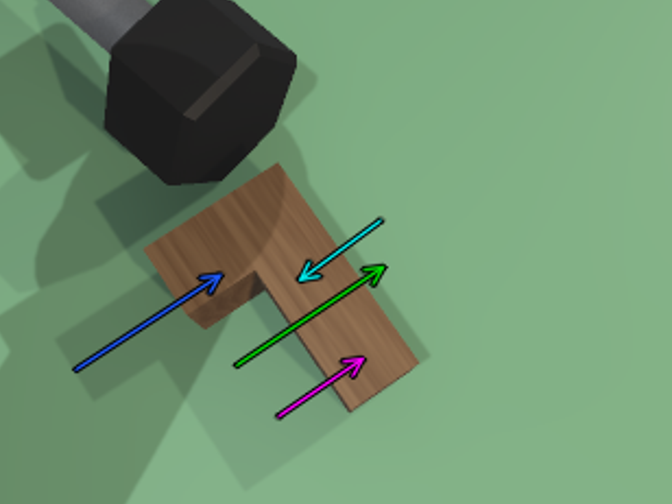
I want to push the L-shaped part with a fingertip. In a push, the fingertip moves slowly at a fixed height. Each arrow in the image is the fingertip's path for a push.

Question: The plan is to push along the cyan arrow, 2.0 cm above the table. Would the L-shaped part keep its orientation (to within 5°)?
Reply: Yes
